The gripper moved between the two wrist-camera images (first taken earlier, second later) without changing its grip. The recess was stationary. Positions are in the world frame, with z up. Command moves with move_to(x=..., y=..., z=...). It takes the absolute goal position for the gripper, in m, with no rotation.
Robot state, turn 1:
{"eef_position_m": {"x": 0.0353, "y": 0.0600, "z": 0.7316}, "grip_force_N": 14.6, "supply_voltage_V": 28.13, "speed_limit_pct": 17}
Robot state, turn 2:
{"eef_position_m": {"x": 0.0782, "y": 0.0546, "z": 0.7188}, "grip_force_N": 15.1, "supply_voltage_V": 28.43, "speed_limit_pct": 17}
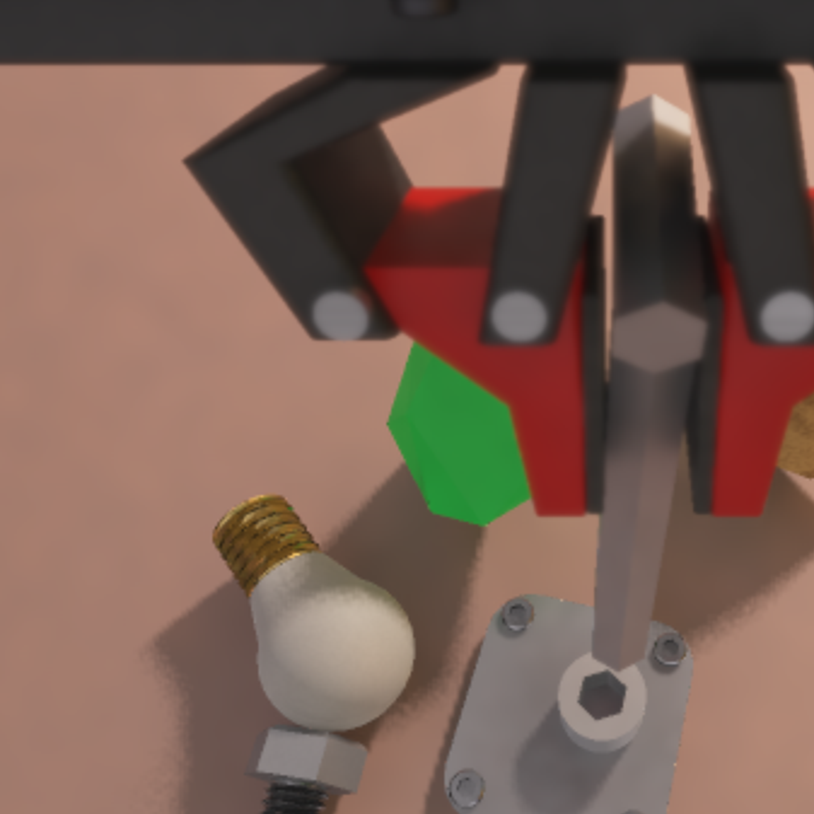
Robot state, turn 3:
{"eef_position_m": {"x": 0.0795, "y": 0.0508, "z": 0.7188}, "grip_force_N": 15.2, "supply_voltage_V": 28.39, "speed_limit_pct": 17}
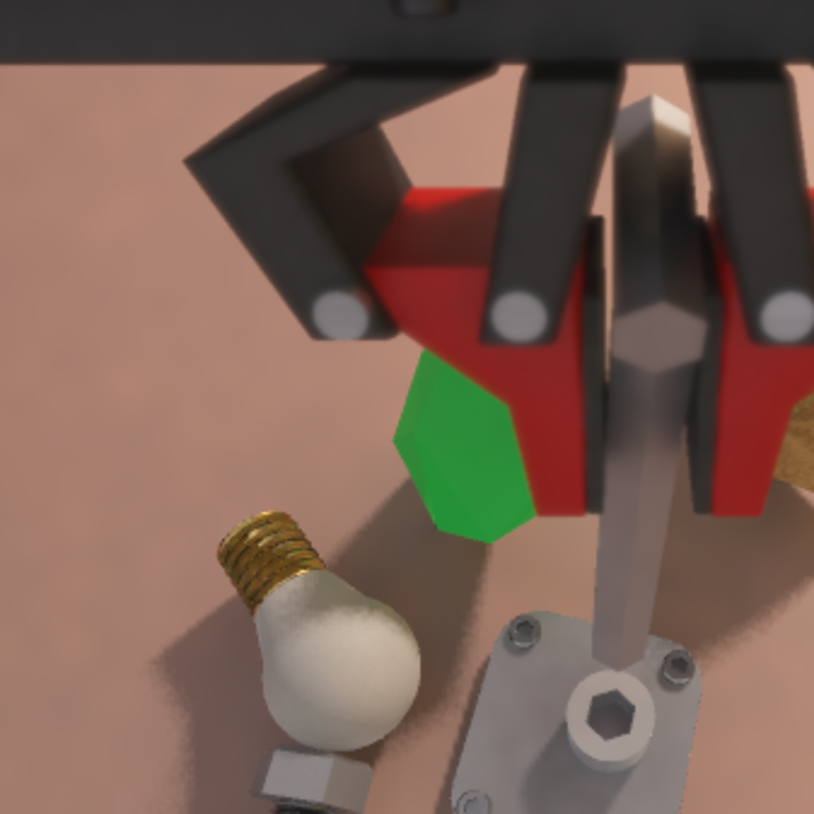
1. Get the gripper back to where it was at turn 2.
move_to(x=0.0782, y=0.0546, z=0.7188)
